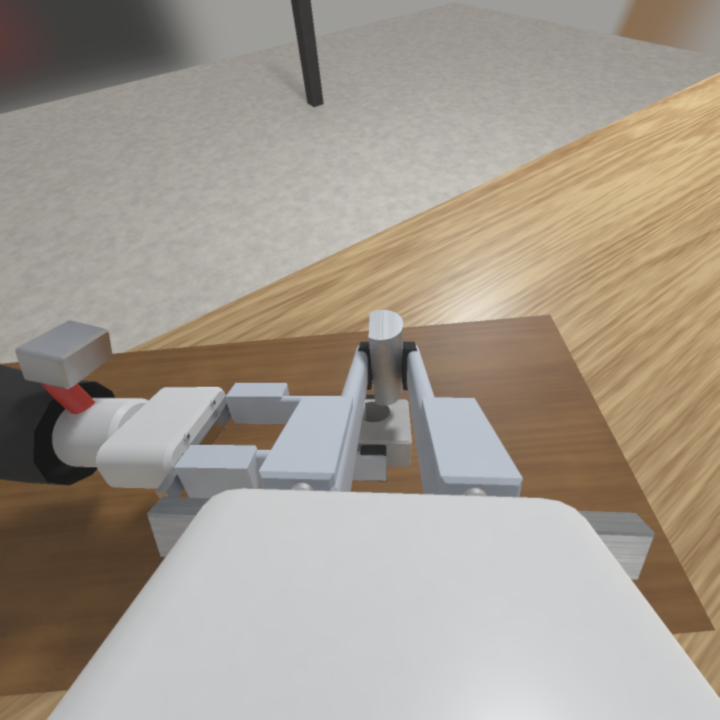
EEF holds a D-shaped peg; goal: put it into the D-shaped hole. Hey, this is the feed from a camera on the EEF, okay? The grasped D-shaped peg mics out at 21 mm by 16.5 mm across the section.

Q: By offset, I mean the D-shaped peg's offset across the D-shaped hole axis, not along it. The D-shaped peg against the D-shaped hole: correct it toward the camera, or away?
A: toward the camera
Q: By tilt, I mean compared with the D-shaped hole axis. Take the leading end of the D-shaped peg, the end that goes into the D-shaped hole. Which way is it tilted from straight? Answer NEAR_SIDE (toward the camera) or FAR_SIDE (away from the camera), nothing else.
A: FAR_SIDE
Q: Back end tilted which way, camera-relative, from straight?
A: Toward the camera.
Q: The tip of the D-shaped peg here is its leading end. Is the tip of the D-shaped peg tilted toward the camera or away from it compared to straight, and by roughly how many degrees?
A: Away from the camera, 20.1°
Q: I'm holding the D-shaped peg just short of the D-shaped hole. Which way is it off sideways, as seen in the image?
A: Right.
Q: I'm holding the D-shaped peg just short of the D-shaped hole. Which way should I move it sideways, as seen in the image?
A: Left.
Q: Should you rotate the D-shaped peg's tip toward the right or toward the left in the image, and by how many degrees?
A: Toward the left, 1.7°
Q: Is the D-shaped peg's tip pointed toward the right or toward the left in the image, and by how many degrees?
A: Toward the right, 1.7°
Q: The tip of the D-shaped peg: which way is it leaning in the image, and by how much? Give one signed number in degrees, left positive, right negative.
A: -1.7°
